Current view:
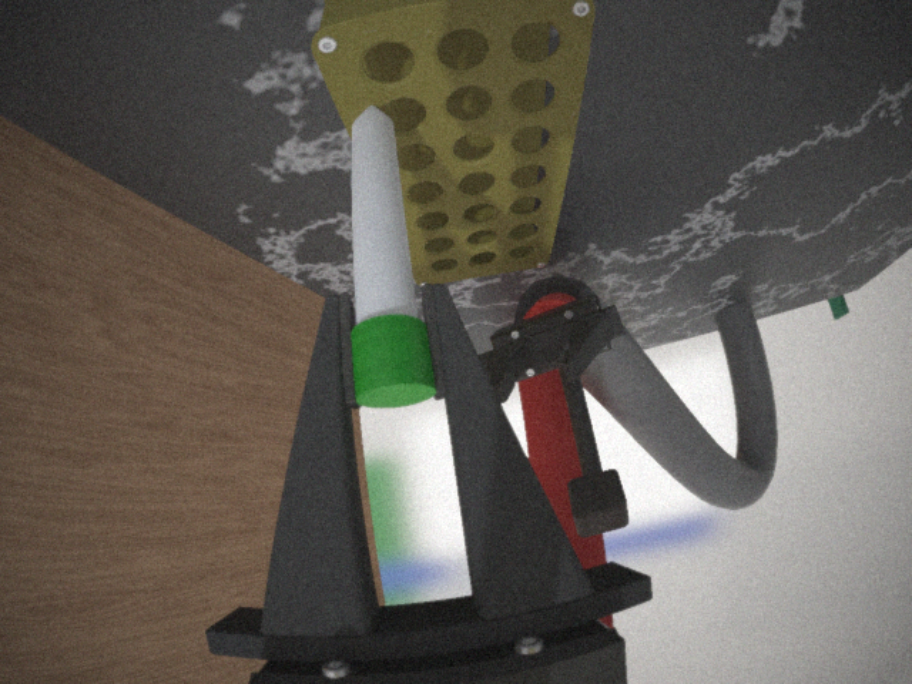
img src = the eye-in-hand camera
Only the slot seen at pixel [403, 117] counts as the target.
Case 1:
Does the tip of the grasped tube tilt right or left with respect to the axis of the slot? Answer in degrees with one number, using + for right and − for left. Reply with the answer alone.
-1

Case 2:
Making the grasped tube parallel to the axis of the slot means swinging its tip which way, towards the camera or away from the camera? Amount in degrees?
6 deg towards

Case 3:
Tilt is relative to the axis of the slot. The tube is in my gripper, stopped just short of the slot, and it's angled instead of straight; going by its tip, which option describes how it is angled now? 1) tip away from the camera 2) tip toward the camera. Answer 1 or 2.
1

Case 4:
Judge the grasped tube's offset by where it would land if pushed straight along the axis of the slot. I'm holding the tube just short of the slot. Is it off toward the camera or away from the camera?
It's off toward the camera.

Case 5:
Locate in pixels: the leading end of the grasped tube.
(371, 109)

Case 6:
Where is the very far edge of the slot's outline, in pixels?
(404, 133)

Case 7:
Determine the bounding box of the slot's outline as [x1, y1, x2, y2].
[380, 99, 426, 133]

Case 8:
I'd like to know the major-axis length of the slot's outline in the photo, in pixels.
46

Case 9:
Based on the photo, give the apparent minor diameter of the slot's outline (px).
34

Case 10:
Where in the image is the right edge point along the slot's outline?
(426, 115)

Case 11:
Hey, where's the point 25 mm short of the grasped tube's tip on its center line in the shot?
(374, 155)

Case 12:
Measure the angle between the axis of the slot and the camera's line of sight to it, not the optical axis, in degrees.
40

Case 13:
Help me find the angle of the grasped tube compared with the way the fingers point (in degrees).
6

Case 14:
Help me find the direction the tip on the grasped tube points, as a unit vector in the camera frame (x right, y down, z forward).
[-0.16, -0.90, 0.39]

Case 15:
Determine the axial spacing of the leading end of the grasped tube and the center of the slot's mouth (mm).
3.6

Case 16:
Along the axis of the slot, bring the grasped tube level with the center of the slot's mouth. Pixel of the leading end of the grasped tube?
(371, 103)

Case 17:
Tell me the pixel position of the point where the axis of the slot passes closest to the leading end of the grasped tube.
(404, 123)

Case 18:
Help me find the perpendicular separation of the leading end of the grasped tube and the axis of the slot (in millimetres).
13.0
